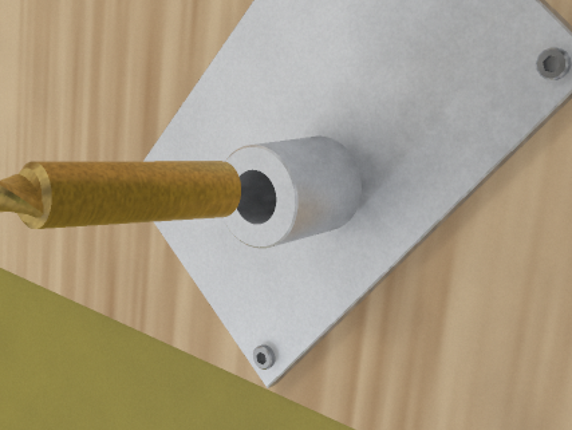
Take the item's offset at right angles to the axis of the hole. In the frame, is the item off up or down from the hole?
up

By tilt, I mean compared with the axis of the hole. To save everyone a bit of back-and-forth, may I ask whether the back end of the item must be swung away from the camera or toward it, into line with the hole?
Toward

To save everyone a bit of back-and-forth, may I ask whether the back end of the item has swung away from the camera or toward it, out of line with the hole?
Away

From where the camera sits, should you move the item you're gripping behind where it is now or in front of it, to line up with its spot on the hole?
Behind

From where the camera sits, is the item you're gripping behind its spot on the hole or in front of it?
In front

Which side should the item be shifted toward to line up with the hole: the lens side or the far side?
the far side

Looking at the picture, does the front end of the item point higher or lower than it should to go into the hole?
lower

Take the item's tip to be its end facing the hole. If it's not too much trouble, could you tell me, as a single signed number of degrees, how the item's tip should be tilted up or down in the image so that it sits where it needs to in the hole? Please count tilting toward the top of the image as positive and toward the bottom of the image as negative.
+6°
